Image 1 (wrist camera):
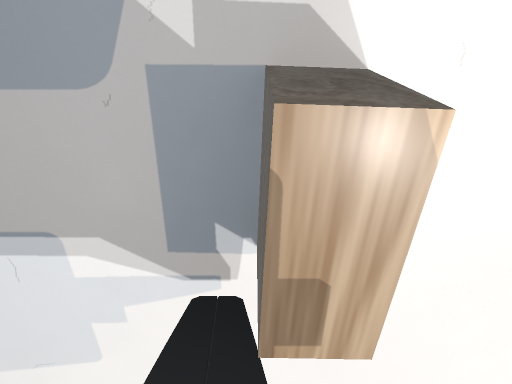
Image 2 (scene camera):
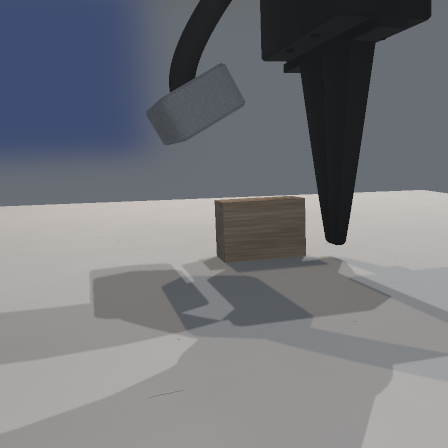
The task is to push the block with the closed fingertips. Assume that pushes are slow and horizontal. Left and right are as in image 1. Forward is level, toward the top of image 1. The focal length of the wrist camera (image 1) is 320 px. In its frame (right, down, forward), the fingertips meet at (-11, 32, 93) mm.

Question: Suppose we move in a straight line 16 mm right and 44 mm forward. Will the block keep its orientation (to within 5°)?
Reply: Yes.

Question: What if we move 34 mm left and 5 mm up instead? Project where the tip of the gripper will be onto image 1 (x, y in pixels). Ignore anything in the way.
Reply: (92, 317)
